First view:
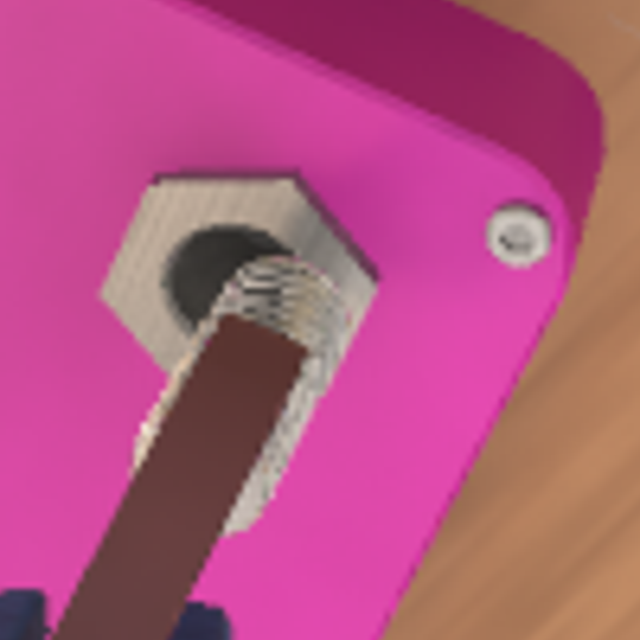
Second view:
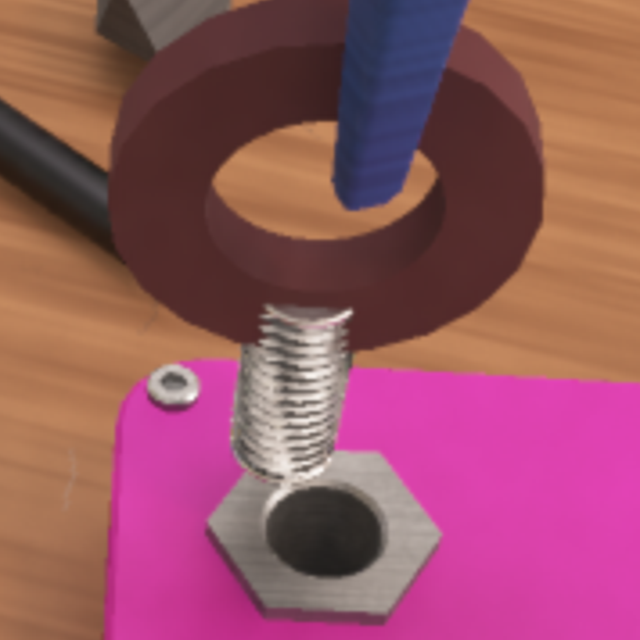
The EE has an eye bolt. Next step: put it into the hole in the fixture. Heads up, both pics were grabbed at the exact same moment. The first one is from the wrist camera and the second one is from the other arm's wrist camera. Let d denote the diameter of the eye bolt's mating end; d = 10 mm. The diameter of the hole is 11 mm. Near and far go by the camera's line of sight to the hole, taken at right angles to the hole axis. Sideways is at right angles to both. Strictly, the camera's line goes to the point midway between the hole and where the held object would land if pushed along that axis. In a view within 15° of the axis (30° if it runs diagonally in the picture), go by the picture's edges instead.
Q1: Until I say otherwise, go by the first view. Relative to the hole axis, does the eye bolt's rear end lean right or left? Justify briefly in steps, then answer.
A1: Tip at [286, 311]
30 mm back along its center line: [163, 546]
If it were straight, that would be at [175, 551]
The difference has a component of 13.1 px left
At about 15.52 px/mm, that's 13.1 / 15.52 = 0.8 mm
Its rear end leans asin(0.8 / 30) = 2° that way, so its tip points right
So: left
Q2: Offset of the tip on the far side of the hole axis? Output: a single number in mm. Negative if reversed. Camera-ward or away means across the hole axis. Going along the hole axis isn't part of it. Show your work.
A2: The first view: tip at [286, 311], hole at [237, 291]
The second view: tip at [281, 445], hole at [324, 527]
Let g be the gap along the axis, d the offset away from the first view's camera, and s the offset to the right in the first view
s ≈ 4.0 mm
In the first view it looks -0.2 mm out along the axis: 0.56 g + 0.83 d - 0.01 s = -0.2
In the second view it looks -5.3 mm across the axis (right is positive): 0.99 d - 0.16 s = -5.3
Solving: g = 6.7 mm, d = -4.7 mm
So: -4.7
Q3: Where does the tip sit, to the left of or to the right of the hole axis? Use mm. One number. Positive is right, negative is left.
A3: 4.0
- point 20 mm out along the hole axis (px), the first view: [165, 435]
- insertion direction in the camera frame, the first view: [0.08, -0.38, 0.92]
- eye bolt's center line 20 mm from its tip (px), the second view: [305, 300]
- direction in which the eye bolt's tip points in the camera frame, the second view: [-0.06, 0.57, 0.82]
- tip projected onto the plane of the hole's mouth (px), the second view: [274, 491]
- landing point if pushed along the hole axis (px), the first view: [307, 266]
